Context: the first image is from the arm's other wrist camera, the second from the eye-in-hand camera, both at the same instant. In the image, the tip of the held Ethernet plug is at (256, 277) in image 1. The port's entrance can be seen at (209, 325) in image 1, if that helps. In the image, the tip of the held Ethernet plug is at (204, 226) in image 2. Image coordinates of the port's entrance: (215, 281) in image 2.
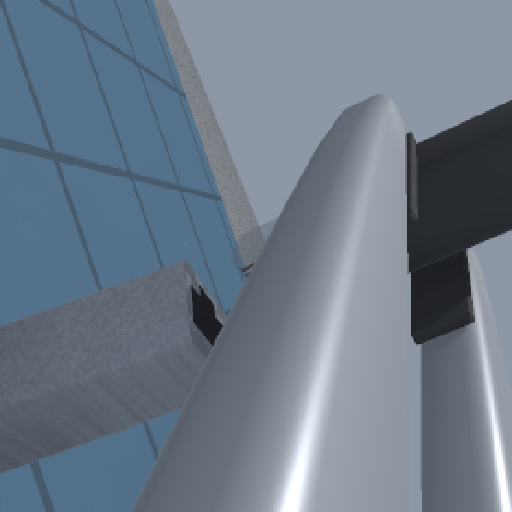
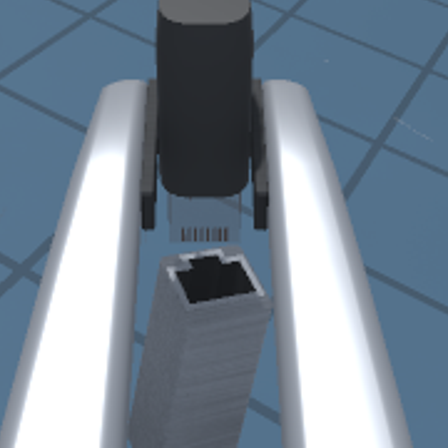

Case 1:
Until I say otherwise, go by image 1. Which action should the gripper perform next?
Tilt the held Ethernet plug's back end 3 deg down in the image and 14 deg away from the camera, pivoting on its tip. Turn it 22 deg counterclockwise, as seen from its back end. Move the held Ethernet plug 4.3 mm down in the image and 1.2 mm towards the camera. Then slide it straight in.
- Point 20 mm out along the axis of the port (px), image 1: (339, 279)
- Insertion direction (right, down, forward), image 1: [-0.94, 0.34, 0.01]
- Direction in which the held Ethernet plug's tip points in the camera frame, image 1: [-0.89, 0.39, 0.24]
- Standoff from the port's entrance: 8.4 mm
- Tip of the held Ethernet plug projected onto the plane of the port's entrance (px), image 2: (196, 265)
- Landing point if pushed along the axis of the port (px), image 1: (202, 296)

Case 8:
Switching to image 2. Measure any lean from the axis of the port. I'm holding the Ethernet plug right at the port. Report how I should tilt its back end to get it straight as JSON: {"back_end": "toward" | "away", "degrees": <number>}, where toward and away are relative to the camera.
{"back_end": "away", "degrees": 12}

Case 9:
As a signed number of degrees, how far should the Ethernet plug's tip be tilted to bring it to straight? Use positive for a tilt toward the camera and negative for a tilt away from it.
+12°
